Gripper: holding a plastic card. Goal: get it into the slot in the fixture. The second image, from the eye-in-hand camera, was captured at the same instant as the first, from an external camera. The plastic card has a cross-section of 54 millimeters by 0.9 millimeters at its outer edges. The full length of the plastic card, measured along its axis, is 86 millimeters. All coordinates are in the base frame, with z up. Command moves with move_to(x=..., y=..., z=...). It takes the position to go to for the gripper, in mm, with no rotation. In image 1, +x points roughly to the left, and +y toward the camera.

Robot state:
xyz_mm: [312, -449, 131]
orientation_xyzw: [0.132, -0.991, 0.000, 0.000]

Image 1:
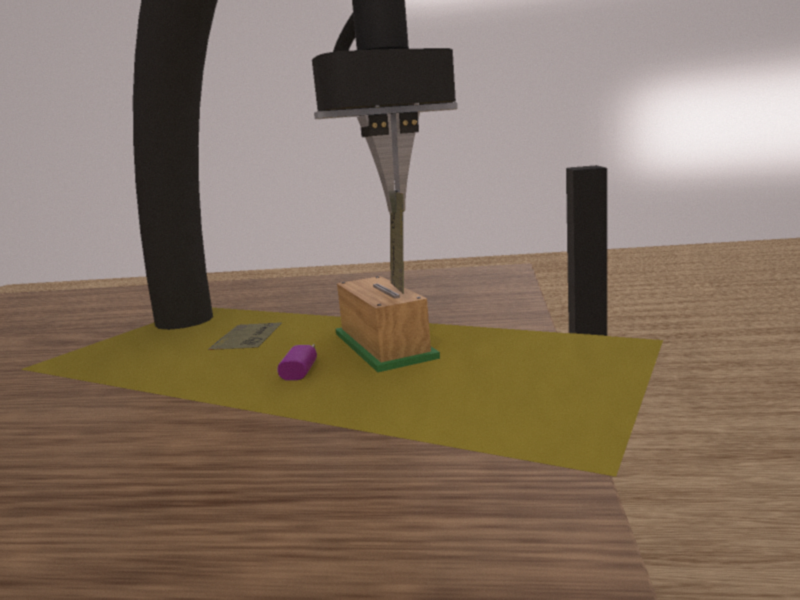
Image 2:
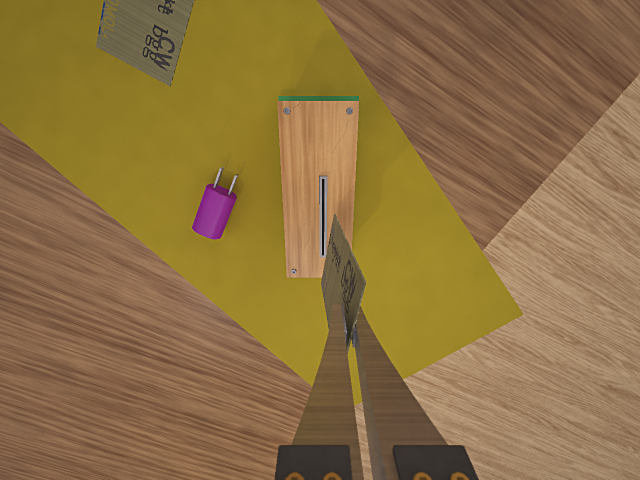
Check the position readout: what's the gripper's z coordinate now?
131
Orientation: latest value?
[0.132, -0.991, 0.000, 0.000]
